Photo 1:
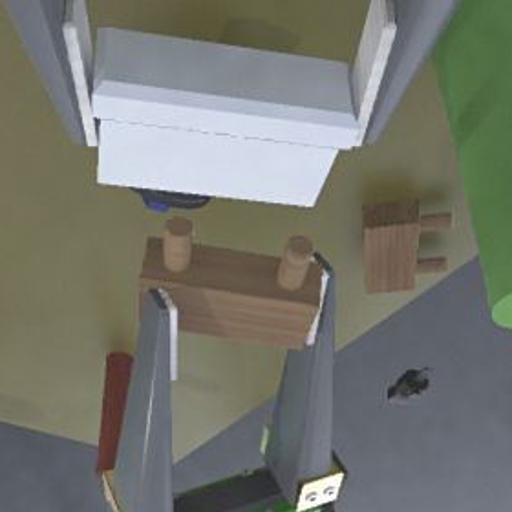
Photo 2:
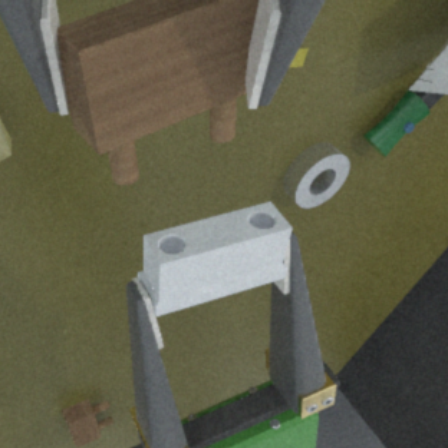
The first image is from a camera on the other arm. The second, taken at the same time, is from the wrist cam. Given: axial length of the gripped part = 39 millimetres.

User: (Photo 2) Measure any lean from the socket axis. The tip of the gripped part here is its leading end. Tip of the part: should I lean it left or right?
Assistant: Left.

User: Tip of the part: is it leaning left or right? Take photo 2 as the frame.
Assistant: Right.

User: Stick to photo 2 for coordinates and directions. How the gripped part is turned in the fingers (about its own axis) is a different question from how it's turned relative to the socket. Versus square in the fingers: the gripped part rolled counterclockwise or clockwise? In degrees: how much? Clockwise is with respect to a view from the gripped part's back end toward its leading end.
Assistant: counterclockwise, 28.2°

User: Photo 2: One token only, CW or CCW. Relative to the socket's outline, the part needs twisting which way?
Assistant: CW

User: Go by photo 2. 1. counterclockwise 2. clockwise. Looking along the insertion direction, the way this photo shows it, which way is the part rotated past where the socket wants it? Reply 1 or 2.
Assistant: 1

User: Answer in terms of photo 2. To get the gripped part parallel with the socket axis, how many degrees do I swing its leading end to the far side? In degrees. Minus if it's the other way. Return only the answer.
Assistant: -0.9

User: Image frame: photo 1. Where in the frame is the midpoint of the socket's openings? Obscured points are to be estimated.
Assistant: [207, 169]

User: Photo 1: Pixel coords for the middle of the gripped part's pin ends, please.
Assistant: [240, 236]

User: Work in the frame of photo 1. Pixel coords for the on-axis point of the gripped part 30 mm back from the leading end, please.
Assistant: [226, 300]

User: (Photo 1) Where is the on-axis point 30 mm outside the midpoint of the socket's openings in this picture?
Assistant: [185, 258]

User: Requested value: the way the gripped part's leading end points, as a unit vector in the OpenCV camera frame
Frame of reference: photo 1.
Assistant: [0.08, -0.39, -0.92]

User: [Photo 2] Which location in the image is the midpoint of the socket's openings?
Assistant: [218, 231]

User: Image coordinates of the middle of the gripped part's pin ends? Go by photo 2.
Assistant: [175, 157]

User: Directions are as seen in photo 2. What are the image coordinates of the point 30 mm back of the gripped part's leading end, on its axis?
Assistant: [168, 47]

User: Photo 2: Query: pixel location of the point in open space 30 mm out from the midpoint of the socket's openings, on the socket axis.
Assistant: [229, 148]

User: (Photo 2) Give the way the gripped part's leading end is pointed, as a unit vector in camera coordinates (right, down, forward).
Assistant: [0.11, 0.61, 0.78]

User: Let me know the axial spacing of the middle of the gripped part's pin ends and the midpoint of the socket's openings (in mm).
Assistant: 26.8 mm

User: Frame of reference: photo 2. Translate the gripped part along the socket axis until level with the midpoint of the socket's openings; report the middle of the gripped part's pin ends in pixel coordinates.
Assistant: [171, 230]

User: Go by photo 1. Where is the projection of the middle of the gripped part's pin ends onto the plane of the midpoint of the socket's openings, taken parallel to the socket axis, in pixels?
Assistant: [267, 156]

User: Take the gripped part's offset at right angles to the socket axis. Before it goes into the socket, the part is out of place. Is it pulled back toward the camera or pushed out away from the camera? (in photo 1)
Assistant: Pushed out

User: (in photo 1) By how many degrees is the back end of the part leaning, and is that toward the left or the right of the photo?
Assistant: 4.7°, toward the right.

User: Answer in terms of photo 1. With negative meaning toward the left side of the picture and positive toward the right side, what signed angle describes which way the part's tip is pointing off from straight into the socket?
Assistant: -4.7°
